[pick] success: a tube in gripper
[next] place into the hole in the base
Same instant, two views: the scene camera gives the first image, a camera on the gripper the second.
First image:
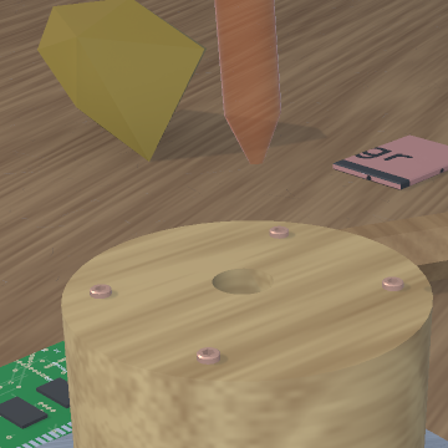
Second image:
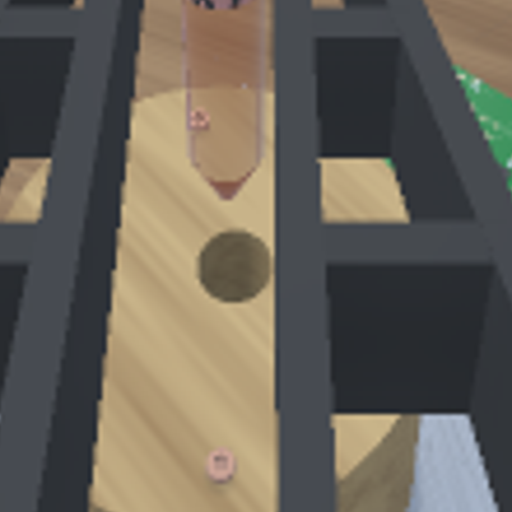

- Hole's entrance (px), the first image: (243, 281)
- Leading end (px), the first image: (256, 162)
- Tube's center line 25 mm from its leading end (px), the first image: (246, 34)
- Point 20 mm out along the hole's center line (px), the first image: (241, 189)
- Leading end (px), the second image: (227, 192)
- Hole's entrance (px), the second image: (234, 265)
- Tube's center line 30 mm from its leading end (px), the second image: (223, 53)
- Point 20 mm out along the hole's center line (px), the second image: (230, 196)
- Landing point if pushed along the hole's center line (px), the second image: (233, 283)
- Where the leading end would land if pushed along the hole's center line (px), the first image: (257, 281)

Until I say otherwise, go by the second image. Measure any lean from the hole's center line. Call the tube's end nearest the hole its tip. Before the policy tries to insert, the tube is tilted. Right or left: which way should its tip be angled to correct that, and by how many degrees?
Right, 2 degrees

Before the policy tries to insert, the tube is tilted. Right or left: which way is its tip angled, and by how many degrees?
Left, 2 degrees

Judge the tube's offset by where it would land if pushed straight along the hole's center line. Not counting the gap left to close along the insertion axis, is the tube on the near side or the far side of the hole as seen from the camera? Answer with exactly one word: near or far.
near

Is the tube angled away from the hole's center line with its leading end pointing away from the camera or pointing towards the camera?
Towards

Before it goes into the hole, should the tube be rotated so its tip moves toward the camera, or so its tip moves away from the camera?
It should be rotated so its tip moves away from the camera.
